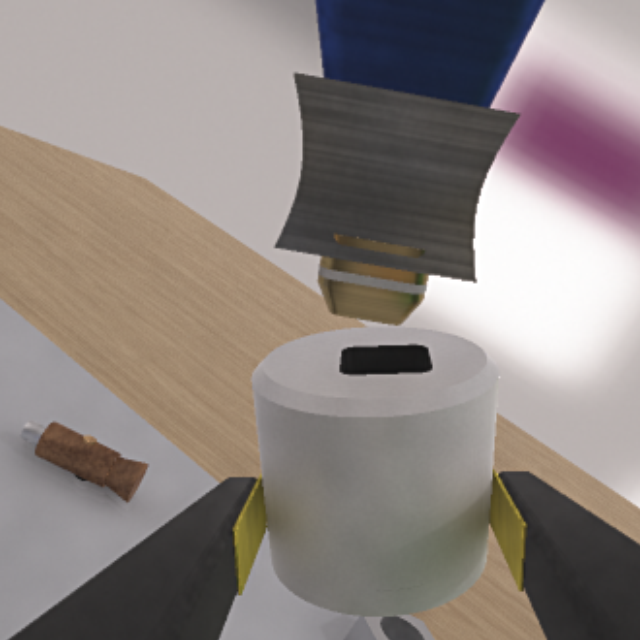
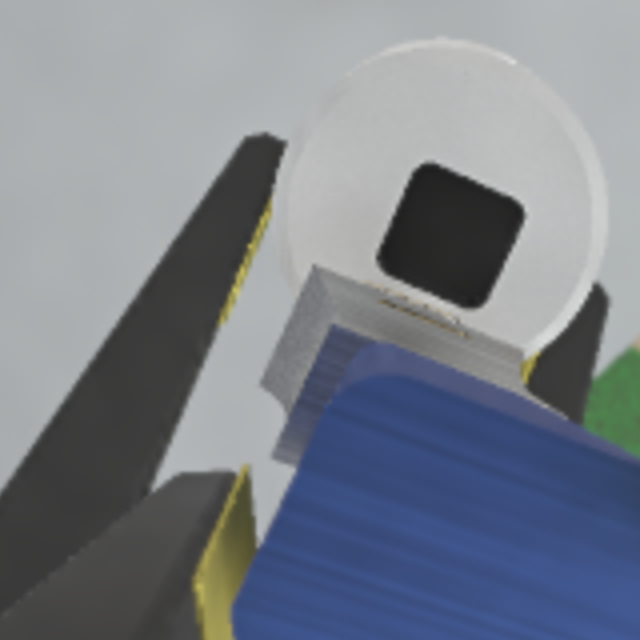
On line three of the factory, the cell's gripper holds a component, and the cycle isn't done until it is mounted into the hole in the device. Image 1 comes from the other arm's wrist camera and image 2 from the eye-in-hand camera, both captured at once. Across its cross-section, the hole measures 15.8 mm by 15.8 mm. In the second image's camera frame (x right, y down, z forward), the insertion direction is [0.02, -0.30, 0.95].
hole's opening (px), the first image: (385, 359)
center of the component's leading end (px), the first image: (366, 309)
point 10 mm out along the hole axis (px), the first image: (384, 302)
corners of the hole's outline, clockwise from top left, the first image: (341, 346), (427, 344), (434, 372), (338, 375)
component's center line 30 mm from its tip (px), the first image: (407, 82)
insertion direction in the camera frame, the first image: [0.05, 0.89, 0.46]
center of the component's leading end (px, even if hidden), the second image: (383, 343)
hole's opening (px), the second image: (450, 237)
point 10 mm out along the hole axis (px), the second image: (451, 250)
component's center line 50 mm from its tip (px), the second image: (458, 531)
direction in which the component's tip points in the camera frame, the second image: [-0.15, -0.40, 0.90]
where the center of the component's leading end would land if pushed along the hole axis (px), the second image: (387, 321)
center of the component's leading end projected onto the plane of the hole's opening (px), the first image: (368, 386)

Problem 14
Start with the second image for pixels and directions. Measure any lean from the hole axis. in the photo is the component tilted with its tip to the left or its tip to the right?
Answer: left

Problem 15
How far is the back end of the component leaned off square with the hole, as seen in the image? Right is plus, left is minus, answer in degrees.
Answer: 10°

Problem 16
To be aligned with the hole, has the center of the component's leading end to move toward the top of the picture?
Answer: yes

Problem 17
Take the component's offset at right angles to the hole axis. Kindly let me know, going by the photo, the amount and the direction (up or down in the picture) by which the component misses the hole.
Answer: Down, 11.1 mm

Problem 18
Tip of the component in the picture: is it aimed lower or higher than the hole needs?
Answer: higher

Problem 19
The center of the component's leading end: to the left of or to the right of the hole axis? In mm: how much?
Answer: left, 8.2 mm

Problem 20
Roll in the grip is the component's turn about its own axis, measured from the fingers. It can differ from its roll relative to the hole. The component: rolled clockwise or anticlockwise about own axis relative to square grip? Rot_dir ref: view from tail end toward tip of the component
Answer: clockwise
